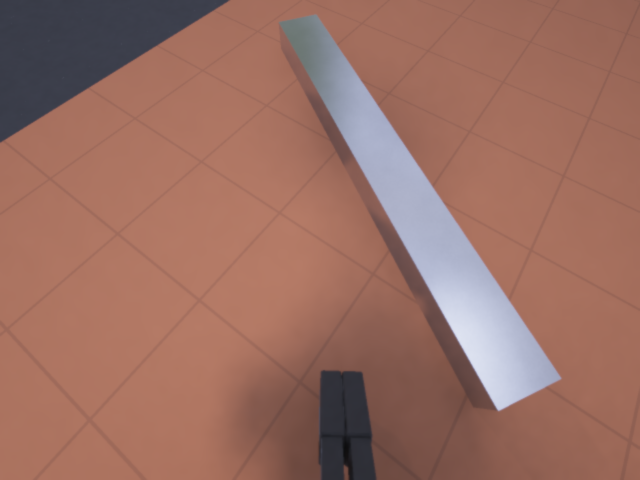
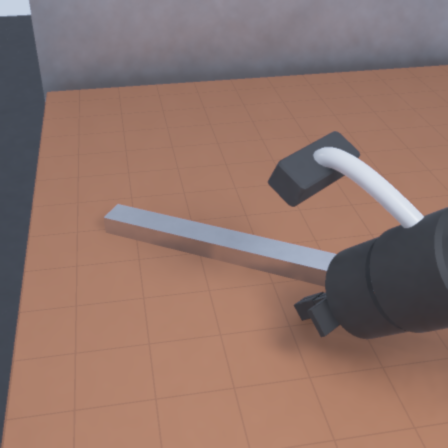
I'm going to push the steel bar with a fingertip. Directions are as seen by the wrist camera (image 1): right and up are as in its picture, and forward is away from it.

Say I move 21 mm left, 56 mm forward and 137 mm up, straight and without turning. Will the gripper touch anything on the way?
No.

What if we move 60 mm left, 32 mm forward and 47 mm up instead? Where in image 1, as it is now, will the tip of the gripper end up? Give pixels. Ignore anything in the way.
(213, 257)

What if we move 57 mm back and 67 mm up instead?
(361, 184)
